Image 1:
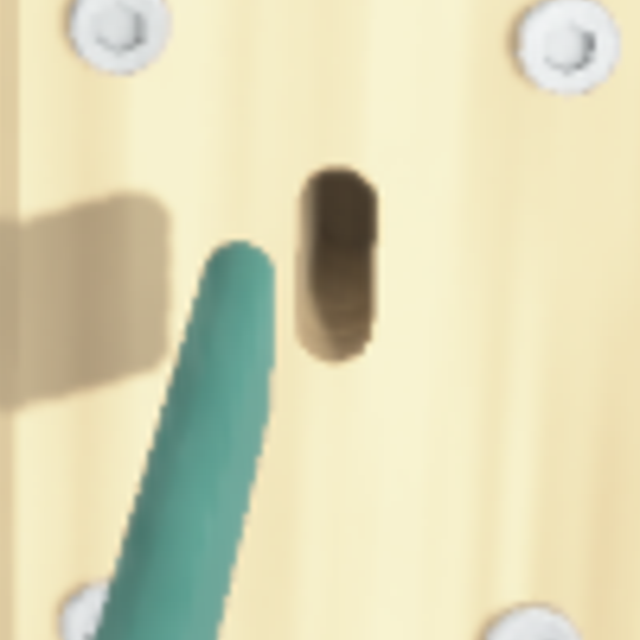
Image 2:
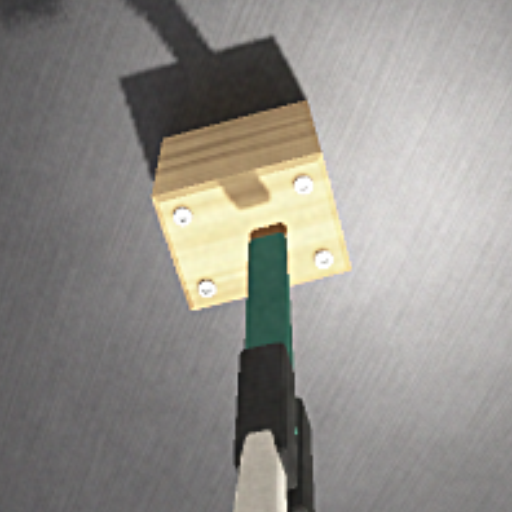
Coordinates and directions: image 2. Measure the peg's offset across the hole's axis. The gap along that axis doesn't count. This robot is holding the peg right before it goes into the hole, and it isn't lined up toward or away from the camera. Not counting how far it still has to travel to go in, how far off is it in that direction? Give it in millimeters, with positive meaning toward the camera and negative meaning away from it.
+3.1 mm
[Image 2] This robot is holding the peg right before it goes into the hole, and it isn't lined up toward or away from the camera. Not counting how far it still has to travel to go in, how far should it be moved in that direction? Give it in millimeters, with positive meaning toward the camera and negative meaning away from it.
-3.1 mm
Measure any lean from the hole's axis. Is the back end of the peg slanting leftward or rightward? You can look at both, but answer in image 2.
It slants leftward.
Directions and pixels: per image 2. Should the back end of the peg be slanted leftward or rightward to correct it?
It should be slanted rightward.
